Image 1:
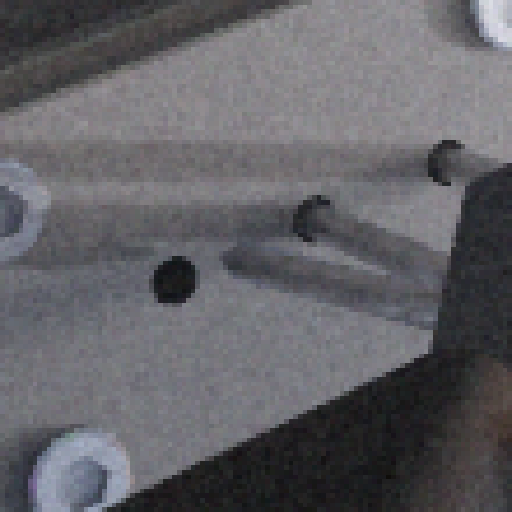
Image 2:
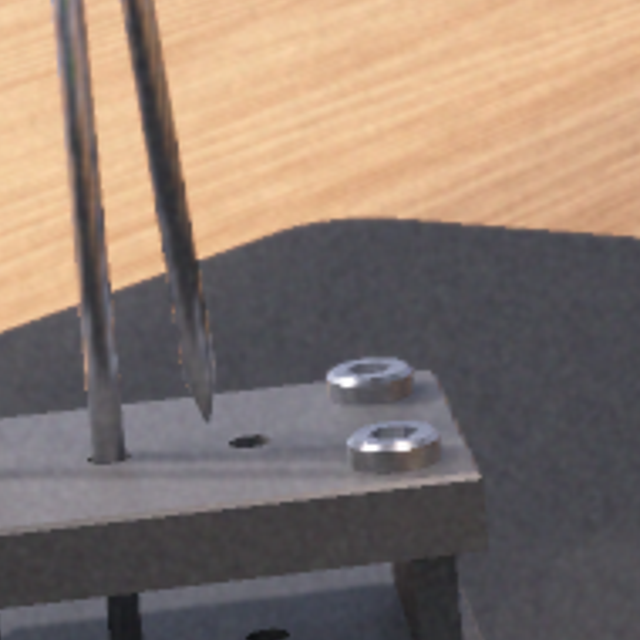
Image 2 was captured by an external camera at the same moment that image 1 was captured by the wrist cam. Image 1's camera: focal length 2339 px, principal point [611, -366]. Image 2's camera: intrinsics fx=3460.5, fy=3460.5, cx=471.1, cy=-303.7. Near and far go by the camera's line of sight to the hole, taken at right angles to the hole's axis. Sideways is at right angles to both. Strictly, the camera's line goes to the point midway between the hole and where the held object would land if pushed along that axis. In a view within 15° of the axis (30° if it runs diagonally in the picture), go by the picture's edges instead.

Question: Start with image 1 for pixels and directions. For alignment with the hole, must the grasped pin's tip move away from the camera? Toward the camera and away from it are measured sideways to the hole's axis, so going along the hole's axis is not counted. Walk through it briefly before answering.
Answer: Image 1: leading end at [222, 256], hole at [174, 281]
Image 2: leading end at [207, 422], hole at [250, 441]
Let g be the gap along the axis, d the offset away from image 1's camera, and s the offset downward in image 1
s ≈ -2.8 mm
In image 1 it looks 1.9 mm out along the axis: 0.35 g + 0.94 d + 0.02 s = 1.9
In image 2 it looks 1.7 mm out along the axis: 0.96 g + 0.2 d + 0.18 s = 1.7
Solving: g = 2.0 mm, d = 1.3 mm
So: no

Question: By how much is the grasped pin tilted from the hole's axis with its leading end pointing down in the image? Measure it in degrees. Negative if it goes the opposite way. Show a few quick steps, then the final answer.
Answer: Leading end at [222, 256]
20 mm back along its center line: [353, 288]
If it were straight, that would be at [335, 314]
The difference has a component of 31.3 px up in the image
At about 18.09 px/mm, that's 31.3 / 18.09 = 1.7 mm
Its tail end leans asin(1.7 / 20) = 5° that way, so its leading end points down in the image
So: 5

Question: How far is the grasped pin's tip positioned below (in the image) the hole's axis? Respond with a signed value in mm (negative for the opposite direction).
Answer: -2.8

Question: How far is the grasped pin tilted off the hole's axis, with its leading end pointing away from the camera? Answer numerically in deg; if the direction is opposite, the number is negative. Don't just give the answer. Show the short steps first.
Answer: If it were straight, the grasped pin would be seen about 21° from end-on
It's seen about 23° from end-on
Its tail end leans 23 - 21 = 2° away from the camera, so its leading end points towards the camera
So: -2
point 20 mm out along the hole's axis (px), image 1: [281, 342]
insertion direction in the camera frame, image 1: [-0.47, 0.07, 0.88]
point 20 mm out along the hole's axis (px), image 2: [226, 170]
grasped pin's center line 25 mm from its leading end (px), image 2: [151, 87]
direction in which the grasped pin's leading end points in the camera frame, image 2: [0.15, 0.98, 0.12]
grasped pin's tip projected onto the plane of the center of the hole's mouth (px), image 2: [210, 449]
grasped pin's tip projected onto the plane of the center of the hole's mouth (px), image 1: [213, 251]
